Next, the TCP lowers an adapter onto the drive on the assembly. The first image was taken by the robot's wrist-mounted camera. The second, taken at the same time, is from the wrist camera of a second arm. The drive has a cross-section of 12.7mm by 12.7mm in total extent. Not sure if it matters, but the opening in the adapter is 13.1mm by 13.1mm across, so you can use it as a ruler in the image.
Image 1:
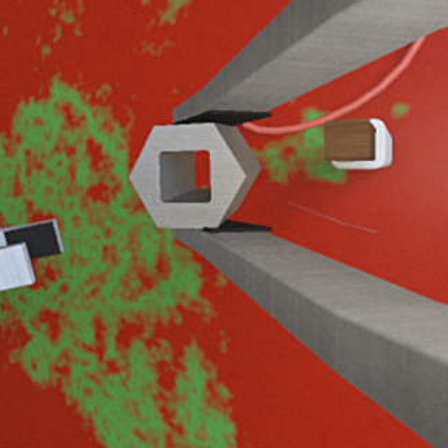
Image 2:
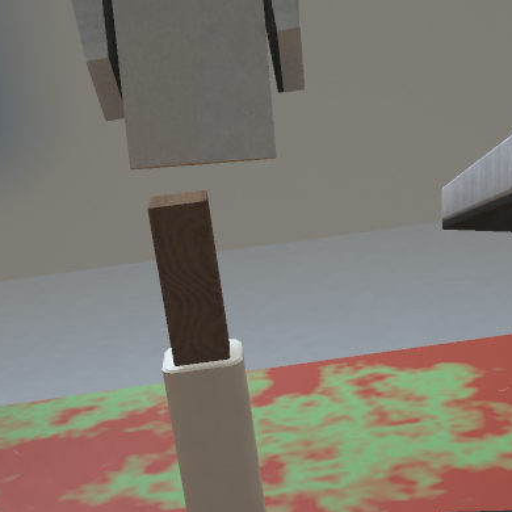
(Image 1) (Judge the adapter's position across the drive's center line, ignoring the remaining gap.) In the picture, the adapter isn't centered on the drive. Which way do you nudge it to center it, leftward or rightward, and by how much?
Rightward, 37.9 mm
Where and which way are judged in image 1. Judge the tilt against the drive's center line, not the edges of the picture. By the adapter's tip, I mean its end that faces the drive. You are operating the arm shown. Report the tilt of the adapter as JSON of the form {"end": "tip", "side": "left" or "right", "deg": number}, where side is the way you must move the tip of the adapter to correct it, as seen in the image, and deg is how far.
{"end": "tip", "side": "right", "deg": 9.4}
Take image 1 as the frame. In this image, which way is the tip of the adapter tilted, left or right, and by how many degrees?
Left, 9.4 degrees
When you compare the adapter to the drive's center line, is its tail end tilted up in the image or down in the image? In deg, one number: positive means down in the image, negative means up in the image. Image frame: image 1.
+2.6
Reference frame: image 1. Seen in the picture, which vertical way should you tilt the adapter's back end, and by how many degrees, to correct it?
Up, 2.6°
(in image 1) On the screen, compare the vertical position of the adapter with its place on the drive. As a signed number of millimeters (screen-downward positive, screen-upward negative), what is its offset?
+8.8 mm
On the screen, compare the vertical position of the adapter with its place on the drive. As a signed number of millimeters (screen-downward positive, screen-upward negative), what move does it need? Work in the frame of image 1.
-8.8 mm
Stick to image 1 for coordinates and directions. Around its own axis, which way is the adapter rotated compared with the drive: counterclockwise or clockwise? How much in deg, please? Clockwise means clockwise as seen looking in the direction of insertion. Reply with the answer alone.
Counterclockwise, 0.5 deg
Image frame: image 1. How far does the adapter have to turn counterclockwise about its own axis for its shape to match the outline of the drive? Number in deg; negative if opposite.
-0.5
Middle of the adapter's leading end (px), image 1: (214, 168)
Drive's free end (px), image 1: (346, 140)
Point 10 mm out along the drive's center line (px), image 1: (342, 138)
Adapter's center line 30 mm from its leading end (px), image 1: (193, 174)
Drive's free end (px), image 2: (177, 198)
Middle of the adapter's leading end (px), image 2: (204, 164)
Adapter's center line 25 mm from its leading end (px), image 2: (191, 22)
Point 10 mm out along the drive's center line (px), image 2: (170, 153)
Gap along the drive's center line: 12.9 mm
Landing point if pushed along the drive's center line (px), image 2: (214, 232)
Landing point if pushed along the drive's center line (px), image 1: (227, 168)
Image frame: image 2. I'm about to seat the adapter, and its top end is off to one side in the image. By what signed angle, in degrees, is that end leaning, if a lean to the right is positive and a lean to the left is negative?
3.2°
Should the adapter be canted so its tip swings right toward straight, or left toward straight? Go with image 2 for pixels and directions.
Right
